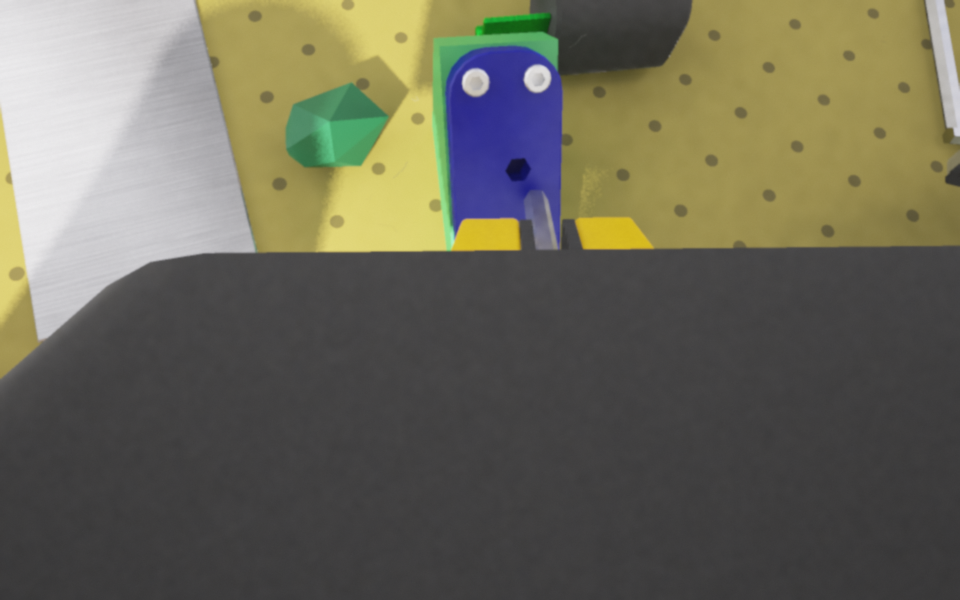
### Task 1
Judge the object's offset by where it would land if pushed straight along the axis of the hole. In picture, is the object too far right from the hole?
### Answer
Yes
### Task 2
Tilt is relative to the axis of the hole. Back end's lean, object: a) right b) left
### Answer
b
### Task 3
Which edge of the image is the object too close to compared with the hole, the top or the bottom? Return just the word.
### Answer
bottom
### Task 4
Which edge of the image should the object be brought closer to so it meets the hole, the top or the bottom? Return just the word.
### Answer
top
